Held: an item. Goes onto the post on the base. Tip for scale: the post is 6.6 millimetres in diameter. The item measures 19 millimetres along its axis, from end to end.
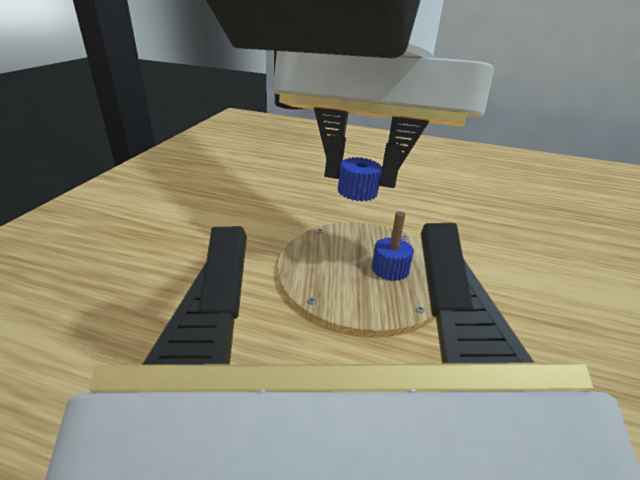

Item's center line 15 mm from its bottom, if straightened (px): x=359, y=170
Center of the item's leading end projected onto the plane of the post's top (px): x=356, y=202
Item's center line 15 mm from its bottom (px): x=360, y=171
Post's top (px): x=400, y=213
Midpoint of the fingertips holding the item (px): x=359, y=182
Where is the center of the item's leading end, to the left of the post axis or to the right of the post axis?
Left
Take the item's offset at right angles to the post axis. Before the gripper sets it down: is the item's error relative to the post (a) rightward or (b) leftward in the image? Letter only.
b
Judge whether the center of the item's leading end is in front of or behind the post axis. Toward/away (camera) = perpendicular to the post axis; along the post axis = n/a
Behind
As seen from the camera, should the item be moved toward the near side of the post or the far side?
near
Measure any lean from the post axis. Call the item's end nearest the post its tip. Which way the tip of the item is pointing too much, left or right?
It points too much to the left.
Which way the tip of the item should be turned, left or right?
It should be turned to the right.
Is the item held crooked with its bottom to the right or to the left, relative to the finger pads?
Left
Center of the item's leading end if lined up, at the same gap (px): x=402, y=202
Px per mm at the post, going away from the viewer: 0.7
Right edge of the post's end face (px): x=405, y=214
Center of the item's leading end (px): x=357, y=191
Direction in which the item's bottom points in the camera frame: [-0.09, 0.82, 0.57]
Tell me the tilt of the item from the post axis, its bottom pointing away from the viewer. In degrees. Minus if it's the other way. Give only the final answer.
+1
